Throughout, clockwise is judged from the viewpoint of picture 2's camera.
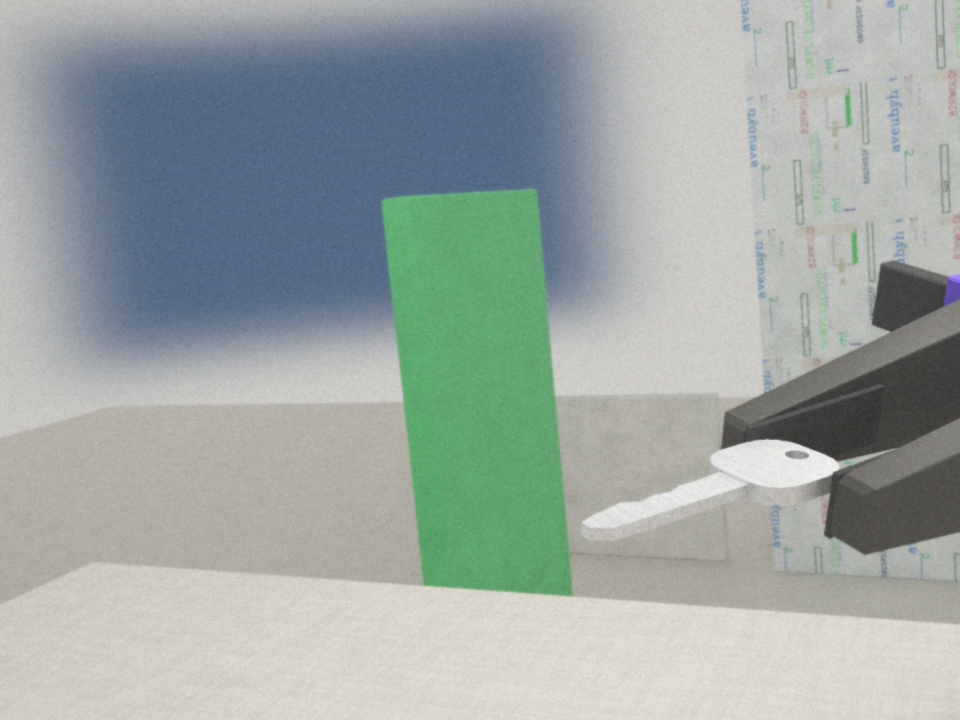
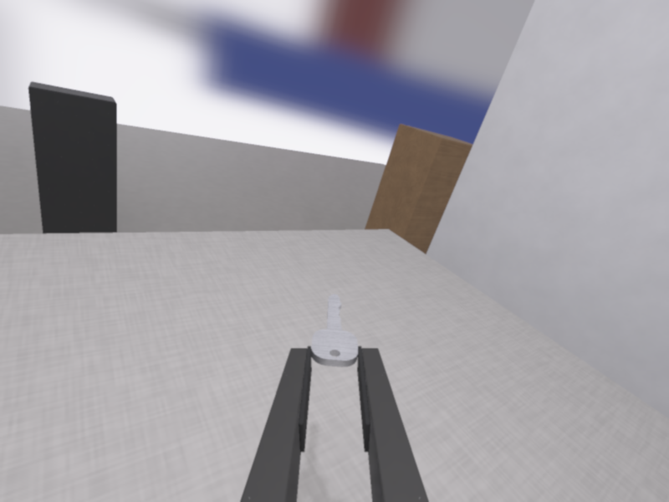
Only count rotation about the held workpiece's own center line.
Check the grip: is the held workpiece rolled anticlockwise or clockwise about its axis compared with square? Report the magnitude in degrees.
6.0° clockwise

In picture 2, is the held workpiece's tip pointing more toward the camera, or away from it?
away
